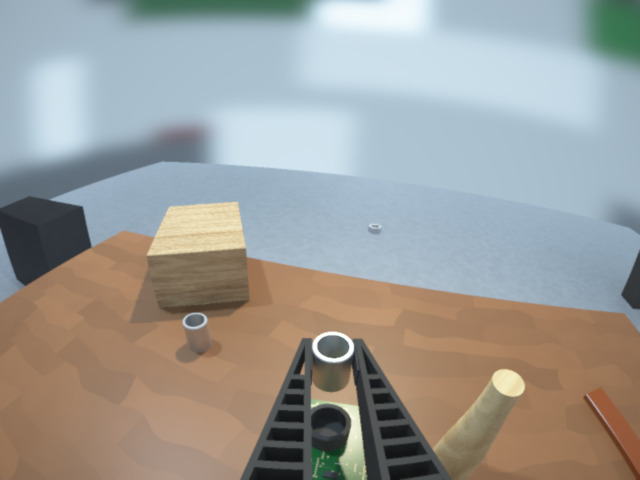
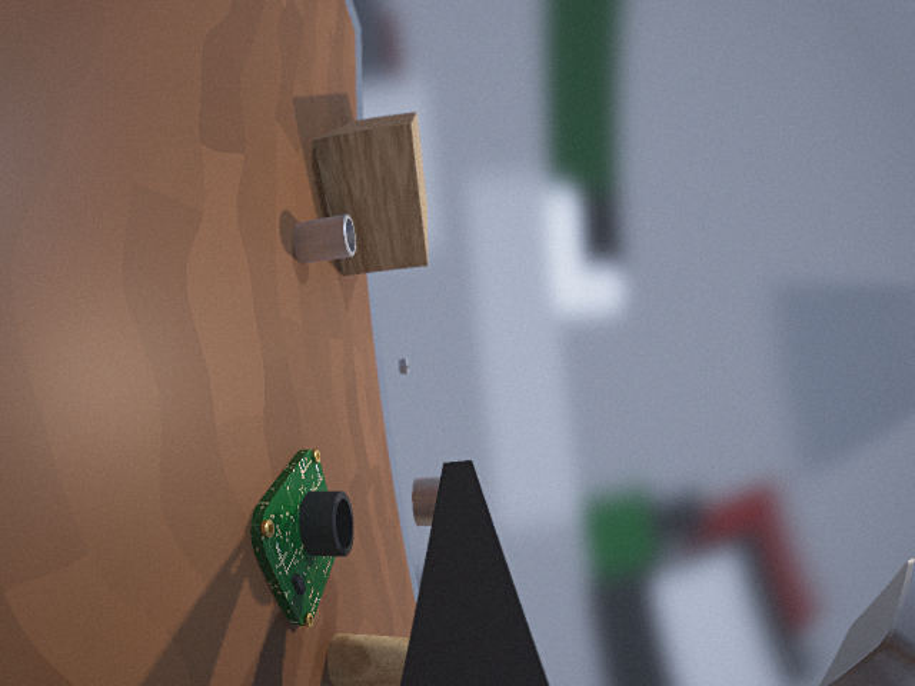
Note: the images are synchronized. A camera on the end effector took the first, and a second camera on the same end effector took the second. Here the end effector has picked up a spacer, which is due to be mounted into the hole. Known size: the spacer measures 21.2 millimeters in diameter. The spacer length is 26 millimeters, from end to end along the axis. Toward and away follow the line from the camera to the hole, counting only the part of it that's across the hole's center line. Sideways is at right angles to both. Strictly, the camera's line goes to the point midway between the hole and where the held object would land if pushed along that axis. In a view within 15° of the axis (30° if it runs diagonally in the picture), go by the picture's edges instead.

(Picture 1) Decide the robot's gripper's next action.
Tilt the spacer's tail end 4° away from the camera, pivoting on its leading end. Move the spacer 1.8 mm right and 11.1 mm toward the camera. Then guide it straight in.
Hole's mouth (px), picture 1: x=328, y=421
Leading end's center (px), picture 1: x=330, y=377
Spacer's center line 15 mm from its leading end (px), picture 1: x=332, y=360
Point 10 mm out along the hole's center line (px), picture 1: x=329, y=412
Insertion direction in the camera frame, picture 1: [-0.05, 0.92, 0.40]
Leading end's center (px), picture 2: x=417, y=501
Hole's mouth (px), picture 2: x=344, y=523
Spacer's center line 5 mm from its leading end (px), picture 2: x=428, y=501
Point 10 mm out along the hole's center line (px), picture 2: x=367, y=523
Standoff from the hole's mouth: 30.1 mm
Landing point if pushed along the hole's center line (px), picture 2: x=348, y=504
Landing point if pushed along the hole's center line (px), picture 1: x=327, y=406
